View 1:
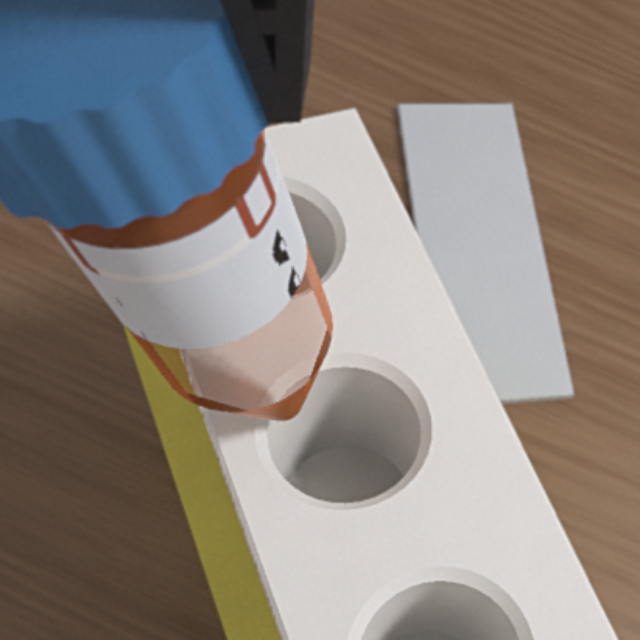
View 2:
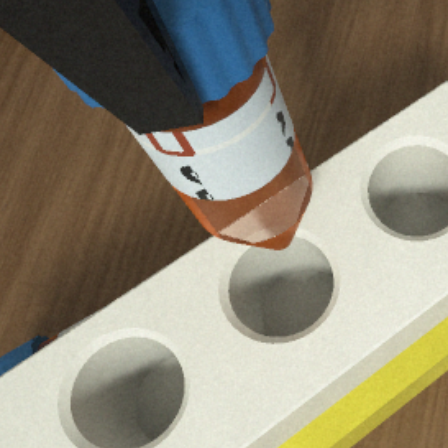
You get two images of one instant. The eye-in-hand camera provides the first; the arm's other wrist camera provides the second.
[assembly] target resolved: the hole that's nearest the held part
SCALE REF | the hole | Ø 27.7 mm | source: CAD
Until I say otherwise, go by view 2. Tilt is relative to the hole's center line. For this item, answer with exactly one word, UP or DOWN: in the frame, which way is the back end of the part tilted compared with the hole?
UP
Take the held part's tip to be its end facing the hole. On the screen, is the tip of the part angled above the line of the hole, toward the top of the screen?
No
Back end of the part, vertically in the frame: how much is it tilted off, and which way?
9°, up
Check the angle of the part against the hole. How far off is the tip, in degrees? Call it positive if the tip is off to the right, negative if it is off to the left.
+3°
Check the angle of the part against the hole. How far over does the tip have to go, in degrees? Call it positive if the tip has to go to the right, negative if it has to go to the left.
-3°
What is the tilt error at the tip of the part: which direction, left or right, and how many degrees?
Right, 3°
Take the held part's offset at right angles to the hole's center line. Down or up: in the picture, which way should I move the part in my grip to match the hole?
down
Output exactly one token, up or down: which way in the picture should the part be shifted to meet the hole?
down
